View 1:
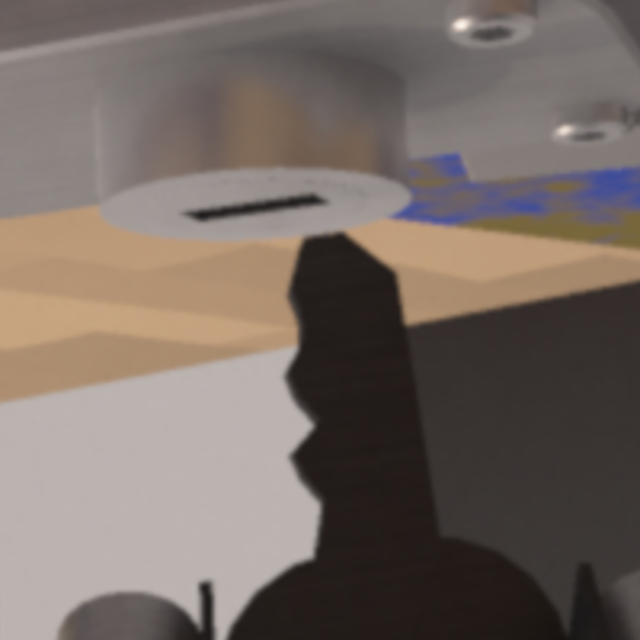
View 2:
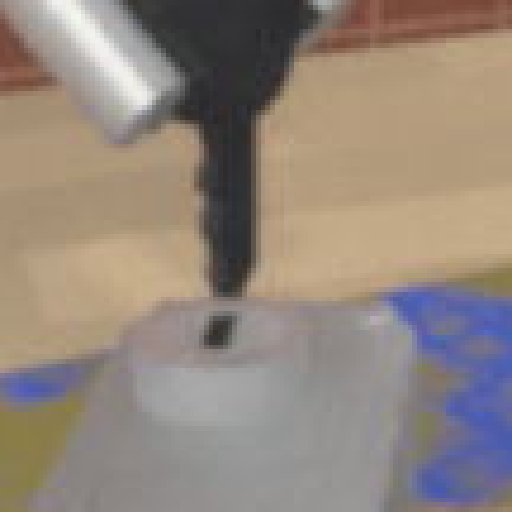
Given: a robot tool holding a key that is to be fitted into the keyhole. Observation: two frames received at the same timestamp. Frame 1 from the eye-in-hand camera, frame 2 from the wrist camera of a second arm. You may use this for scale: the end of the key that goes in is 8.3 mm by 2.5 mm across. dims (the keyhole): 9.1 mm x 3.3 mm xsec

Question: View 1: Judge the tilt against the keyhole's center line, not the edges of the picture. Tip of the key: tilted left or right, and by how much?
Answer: Left by 6.5°
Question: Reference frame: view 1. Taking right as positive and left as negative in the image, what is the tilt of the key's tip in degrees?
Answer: -6.5°
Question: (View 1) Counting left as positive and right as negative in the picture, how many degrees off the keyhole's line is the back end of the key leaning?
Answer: -6.5°
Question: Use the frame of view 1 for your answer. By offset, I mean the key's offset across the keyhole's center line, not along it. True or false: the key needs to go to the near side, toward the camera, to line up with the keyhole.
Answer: False
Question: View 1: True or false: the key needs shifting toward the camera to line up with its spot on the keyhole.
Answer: False
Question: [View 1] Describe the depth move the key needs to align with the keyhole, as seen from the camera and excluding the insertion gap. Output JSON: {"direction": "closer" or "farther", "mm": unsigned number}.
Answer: {"direction": "farther", "mm": 1}
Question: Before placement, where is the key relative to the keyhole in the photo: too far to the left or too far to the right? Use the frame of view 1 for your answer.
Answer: It's too far to the right.
